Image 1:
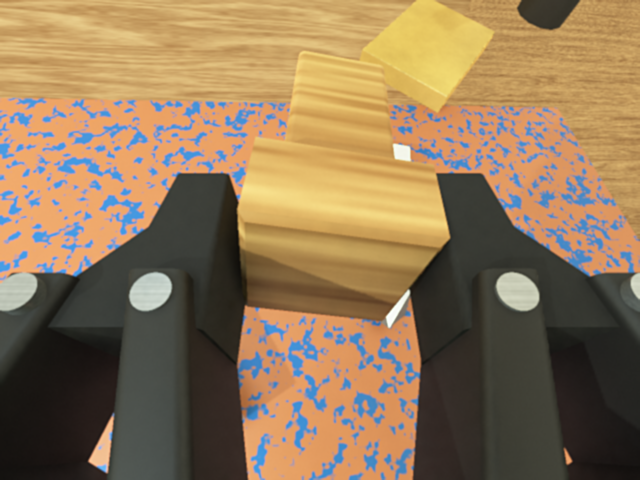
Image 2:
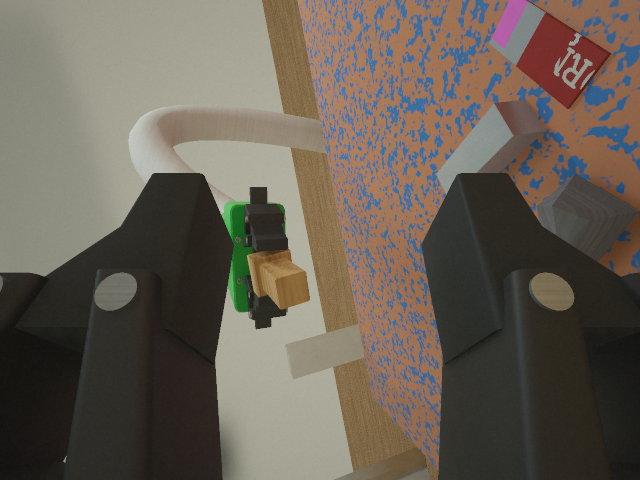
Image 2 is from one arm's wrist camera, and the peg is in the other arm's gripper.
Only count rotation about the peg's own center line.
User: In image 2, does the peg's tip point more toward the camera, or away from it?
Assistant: Toward
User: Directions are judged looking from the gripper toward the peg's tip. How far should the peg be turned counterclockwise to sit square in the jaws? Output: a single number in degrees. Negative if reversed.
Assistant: 9
